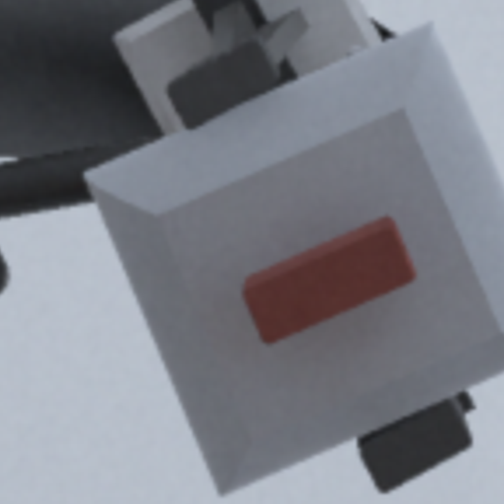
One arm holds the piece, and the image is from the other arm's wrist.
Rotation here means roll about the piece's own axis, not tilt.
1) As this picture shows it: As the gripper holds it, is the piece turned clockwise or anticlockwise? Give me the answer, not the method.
Clockwise
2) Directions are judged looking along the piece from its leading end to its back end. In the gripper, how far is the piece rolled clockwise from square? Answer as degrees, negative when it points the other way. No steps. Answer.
5
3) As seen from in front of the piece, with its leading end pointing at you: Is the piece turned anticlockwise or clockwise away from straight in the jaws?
Clockwise
